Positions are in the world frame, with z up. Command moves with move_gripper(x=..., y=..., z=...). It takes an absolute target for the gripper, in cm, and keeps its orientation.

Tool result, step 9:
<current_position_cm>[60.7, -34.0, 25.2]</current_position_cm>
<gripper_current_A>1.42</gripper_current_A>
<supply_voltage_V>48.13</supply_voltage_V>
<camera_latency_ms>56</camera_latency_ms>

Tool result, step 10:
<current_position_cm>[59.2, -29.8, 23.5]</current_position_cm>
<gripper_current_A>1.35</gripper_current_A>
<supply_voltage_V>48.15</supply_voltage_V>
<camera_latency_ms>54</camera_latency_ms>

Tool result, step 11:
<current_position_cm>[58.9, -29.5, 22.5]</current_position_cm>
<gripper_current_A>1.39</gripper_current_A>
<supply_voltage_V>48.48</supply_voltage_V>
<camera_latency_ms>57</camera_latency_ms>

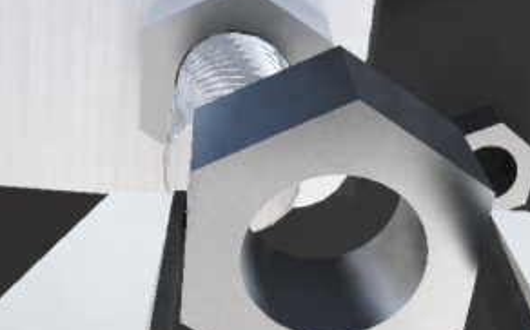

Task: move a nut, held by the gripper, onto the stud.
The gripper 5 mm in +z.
move_gripper(x=58.9, y=-29.5, z=23.0)
